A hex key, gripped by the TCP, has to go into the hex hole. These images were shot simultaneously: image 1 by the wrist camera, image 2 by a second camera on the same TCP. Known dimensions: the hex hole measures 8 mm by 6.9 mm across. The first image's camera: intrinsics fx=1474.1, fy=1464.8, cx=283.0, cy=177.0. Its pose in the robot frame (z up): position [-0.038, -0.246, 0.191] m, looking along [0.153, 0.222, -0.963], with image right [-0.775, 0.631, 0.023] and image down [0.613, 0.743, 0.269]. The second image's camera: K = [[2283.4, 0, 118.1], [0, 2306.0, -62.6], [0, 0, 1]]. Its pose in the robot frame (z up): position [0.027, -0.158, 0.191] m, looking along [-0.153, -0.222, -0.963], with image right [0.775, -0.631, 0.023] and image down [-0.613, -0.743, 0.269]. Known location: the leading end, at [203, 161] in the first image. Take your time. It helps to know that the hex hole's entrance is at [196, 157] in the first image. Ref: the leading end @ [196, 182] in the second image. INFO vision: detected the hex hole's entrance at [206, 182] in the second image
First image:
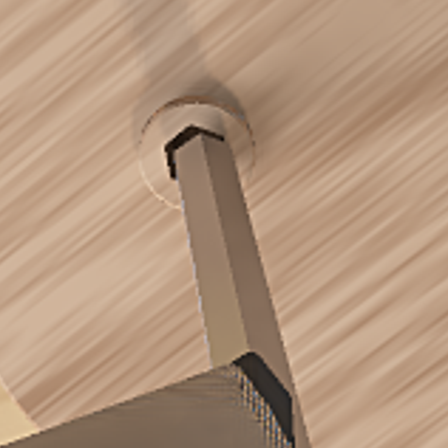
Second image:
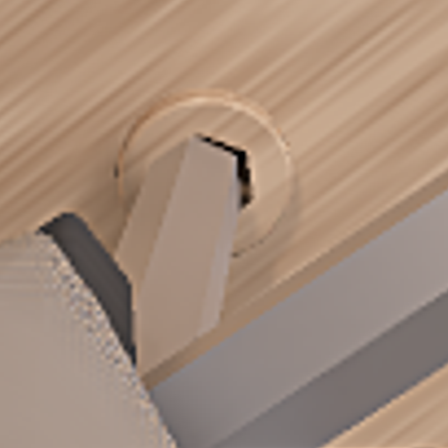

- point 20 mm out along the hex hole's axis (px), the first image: [190, 206]
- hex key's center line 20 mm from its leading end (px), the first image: [221, 240]
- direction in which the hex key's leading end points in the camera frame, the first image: [-0.14, -0.42, 0.90]
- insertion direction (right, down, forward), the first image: [-0.02, -0.27, 0.96]
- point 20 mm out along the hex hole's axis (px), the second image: [223, 291]
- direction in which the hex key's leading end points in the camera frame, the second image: [0.09, -0.10, 0.99]
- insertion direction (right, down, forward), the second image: [-0.02, -0.27, 0.96]
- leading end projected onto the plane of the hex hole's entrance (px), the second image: [195, 178]
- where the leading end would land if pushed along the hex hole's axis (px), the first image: [203, 159]

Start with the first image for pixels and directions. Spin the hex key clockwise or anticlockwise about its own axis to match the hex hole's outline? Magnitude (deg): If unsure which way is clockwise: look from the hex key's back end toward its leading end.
3° anticlockwise

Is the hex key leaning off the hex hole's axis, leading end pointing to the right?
no

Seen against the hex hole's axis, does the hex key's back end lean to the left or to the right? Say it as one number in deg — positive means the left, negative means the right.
-7

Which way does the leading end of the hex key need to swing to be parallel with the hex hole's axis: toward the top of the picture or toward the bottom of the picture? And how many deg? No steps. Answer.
10° down

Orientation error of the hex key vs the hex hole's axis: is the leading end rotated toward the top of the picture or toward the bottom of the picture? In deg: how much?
10° up
